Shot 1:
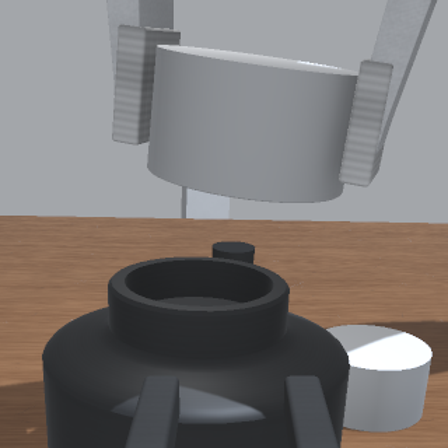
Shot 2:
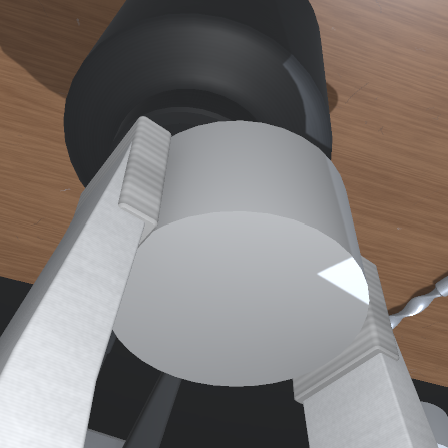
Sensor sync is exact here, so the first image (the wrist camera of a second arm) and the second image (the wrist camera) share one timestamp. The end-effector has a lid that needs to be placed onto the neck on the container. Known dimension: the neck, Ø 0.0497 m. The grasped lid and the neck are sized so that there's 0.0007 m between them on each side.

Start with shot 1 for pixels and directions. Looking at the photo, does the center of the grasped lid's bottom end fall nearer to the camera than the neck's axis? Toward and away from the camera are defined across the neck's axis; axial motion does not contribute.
No

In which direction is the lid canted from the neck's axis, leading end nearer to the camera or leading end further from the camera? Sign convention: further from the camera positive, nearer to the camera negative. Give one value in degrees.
1

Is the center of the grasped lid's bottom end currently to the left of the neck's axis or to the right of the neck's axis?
Right

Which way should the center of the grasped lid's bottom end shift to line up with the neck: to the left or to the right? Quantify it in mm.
Left, 11.5 mm

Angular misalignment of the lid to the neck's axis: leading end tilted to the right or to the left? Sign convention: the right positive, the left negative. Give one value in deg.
-5

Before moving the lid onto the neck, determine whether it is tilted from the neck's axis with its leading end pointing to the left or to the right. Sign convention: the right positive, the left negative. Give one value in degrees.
-5
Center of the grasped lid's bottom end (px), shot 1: (245, 177)
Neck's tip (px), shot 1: (199, 280)
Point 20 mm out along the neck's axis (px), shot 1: (201, 208)
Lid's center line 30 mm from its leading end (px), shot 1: (260, 63)
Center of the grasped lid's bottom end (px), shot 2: (236, 217)
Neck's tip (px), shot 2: (188, 186)
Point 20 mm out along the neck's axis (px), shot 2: (178, 228)
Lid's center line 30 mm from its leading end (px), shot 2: (236, 309)
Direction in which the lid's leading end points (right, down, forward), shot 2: [0.00, -0.68, 0.73]
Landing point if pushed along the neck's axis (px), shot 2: (243, 161)
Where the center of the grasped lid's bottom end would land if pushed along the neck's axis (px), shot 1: (240, 267)
